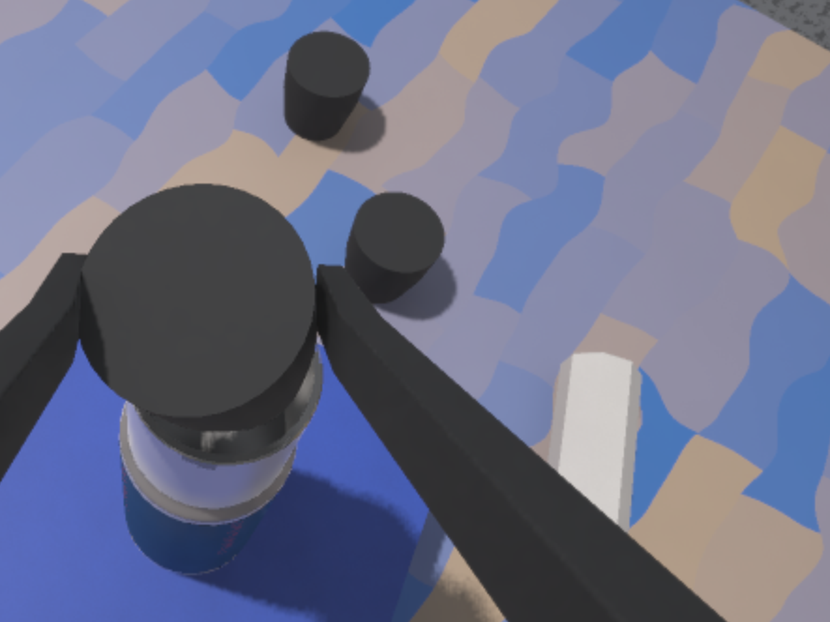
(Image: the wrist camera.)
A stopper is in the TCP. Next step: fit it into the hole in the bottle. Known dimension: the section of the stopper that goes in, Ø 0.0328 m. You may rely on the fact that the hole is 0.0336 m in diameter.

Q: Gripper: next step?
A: Swing the stopper's top 13° to the right and 10° further from the camera, pivoting on its leading end. Shift the stopper 1.1 mm to the left. Then slide it straight in.

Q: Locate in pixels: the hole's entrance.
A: x=225, y=366

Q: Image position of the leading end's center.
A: x=233, y=356

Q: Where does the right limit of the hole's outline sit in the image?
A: x=312, y=388

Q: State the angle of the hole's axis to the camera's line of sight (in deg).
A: 21°

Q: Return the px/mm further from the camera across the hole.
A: 5.0

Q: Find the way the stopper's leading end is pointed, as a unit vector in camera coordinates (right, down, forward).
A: [0.18, 0.33, 0.93]

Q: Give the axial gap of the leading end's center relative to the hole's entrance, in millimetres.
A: 6.1 mm

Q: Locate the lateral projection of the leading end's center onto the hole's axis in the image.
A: x=228, y=354

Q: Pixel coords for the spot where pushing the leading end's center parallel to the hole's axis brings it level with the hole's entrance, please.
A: x=230, y=368
